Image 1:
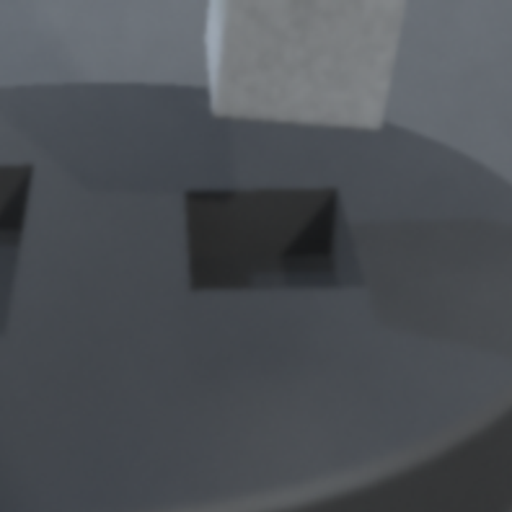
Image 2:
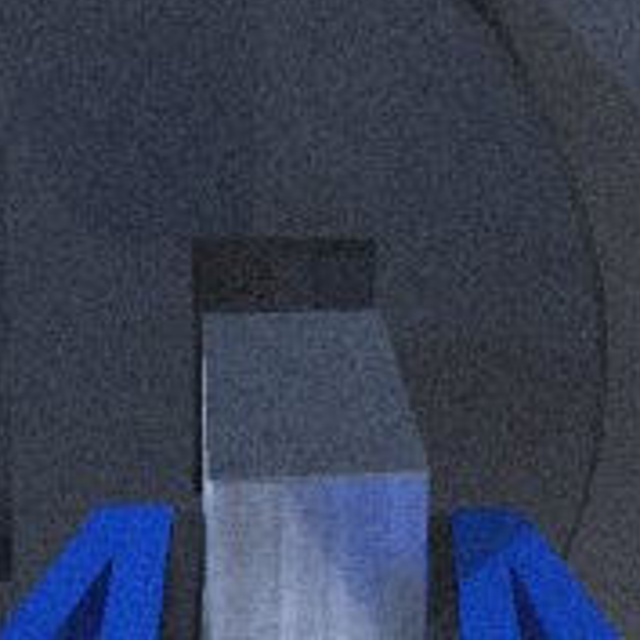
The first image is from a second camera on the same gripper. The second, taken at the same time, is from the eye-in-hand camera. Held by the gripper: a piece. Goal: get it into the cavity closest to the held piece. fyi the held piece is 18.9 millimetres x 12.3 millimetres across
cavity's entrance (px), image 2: [283, 368]
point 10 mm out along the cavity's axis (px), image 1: [276, 107]
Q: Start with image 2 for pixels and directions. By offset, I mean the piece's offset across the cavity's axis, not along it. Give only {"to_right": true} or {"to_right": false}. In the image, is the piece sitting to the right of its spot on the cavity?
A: {"to_right": true}
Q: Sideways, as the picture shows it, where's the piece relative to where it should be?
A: Too far right
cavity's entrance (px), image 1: [269, 235]
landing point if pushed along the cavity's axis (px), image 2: [293, 362]
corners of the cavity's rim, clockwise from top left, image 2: [192, 237], [375, 238], [374, 497], [194, 495]
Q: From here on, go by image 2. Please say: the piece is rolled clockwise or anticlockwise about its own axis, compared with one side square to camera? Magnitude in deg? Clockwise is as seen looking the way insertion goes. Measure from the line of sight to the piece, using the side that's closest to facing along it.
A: 8.0° clockwise
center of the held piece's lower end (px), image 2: [290, 443]
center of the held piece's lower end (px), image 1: [286, 84]
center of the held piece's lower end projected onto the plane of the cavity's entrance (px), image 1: [277, 233]
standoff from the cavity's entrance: 11.5 mm
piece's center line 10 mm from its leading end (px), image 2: [303, 528]
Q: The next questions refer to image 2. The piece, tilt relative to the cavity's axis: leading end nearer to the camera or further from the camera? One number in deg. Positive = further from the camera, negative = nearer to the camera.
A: 0.4
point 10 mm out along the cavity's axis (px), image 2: [280, 438]
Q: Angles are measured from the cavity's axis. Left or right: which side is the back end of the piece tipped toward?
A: Right
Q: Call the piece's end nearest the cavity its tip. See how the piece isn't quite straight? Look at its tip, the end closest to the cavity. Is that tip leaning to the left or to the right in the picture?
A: Left
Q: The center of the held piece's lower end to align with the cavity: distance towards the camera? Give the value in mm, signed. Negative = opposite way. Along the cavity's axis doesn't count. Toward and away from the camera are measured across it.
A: -0.5
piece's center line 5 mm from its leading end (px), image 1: [297, 11]
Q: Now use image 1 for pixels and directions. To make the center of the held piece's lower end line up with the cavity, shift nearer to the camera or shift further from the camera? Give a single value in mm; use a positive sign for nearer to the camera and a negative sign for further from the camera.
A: 0.5
